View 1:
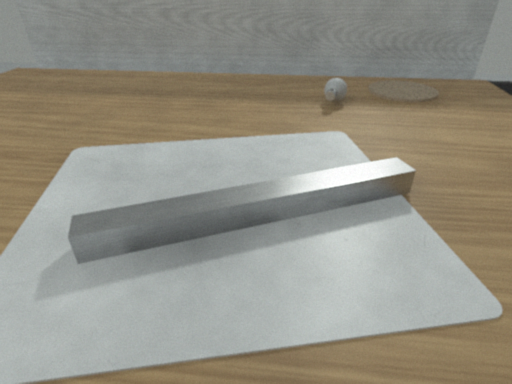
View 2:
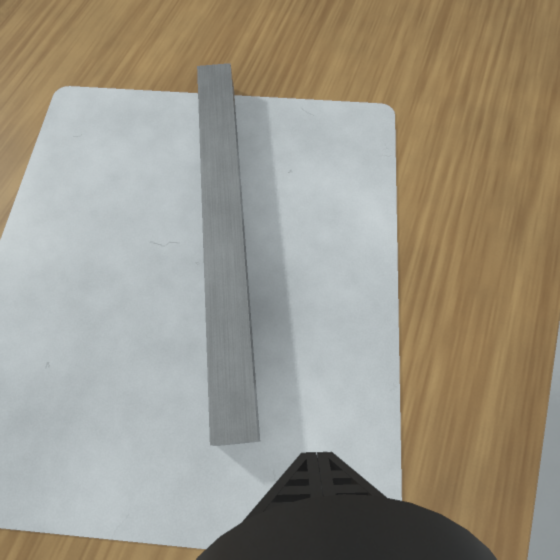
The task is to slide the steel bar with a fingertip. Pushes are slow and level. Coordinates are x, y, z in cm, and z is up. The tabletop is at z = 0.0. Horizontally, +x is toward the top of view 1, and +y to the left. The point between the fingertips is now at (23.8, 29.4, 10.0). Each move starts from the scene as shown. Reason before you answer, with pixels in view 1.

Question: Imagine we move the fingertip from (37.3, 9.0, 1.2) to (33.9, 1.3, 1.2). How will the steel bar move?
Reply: Center of mass: (260, 203)
Path: (352, 166) to (456, 186)
Looking along the push, its line passes 8.4 cm left of the center of mass.
Pushing on the left turns it clockwise.
Answer: It slides, and turns clockwise by about 10° (seen from above).

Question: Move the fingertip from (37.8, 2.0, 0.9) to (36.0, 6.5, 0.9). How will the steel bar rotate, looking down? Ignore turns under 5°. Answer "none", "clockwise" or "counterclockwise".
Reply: Center of mass: (260, 203)
Path: (427, 165) to (383, 176)
The line of the push goes through the center of mass.
That leaves almost no lever to turn it.
Answer: none

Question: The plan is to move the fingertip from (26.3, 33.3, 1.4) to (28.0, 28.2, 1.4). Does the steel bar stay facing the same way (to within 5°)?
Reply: Center of mass: (260, 203)
Path: (6, 249) to (96, 231)
The line of the push goes through the center of mass.
That leaves almost no lever to turn it.
Answer: Yes.

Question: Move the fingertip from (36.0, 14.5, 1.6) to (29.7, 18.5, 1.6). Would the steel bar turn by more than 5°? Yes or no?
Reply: Center of mass: (260, 203)
Path: (292, 169) to (242, 212)
The line of the push goes through the center of mass.
That leaves almost no lever to turn it.
Answer: No
